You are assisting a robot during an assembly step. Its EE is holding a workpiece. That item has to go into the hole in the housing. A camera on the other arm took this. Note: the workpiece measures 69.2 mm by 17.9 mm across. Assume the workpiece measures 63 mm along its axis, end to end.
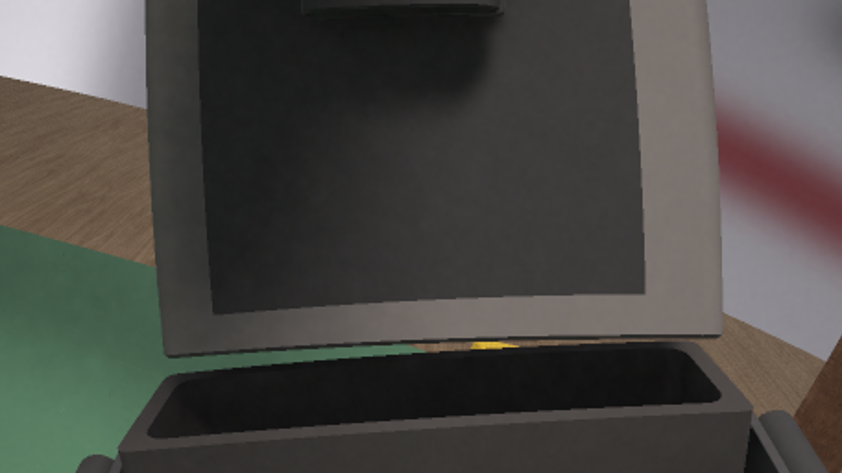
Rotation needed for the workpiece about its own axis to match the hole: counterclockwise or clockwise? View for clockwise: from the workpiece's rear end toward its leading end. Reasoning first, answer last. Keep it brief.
Across its leading end, its midline runs from (193, 351) to (710, 333)
Matched to the hole, that would run from (171, 358) to (697, 328)
So it's rolled about 13° clockwise
=> counterclockwise
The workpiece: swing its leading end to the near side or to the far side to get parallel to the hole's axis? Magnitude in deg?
far side, 15°
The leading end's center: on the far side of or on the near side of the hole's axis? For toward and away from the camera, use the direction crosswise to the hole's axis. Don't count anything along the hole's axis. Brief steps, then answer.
Leading end at (434, 337), hole at (432, 385)
Gap along the axis ≈ 5.2 mm
Pushed straight in, it lands at (436, 375)
Its miss has a component of 10.3 px to the far side
Scale that way ≈ 3.06 px/mm
Offset = 10.3 / 3.06 = 3.4 mm
=> far side
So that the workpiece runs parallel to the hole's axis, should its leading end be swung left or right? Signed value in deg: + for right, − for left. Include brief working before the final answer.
Leading end at (434, 337)
30 mm back along its center line: (421, 100)
If it were straight, that would be at (419, 94)
The difference has a component of 1.8 px right
At about 8.48 px/mm, that's 1.8 / 8.48 = 0.2 mm
Its rear end leans asin(0.2 / 30) = 0° that way
=> 0
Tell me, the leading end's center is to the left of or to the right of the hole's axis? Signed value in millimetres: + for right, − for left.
0.6
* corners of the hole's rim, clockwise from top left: (179, 380), (682, 347), (728, 402), (140, 440)
